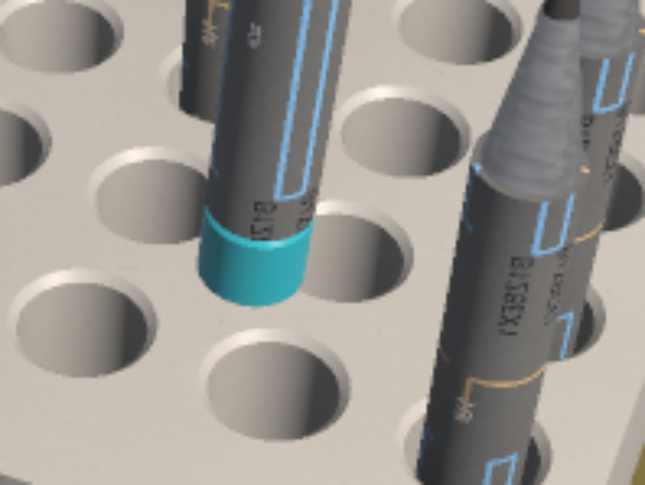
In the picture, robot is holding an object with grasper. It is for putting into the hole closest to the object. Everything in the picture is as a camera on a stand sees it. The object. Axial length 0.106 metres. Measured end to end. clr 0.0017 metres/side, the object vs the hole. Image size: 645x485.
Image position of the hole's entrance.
(274, 383)
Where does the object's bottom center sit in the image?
(249, 274)
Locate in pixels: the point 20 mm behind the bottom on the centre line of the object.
(271, 133)
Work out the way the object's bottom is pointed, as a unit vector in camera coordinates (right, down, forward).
[-0.08, 0.68, 0.72]
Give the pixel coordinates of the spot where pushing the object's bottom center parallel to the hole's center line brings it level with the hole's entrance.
(239, 383)
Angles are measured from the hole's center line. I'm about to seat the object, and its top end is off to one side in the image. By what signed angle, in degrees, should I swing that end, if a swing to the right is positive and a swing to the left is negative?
-2°
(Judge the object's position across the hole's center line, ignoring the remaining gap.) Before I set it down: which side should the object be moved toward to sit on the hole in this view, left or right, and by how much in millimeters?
Right, 4 millimeters
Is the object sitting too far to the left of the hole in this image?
Yes
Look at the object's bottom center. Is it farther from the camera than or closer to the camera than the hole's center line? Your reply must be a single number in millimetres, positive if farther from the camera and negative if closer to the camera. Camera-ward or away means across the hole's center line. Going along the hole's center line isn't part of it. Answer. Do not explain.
-1
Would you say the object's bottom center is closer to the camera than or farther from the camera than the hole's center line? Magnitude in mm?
1 mm closer
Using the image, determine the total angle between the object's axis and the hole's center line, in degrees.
2
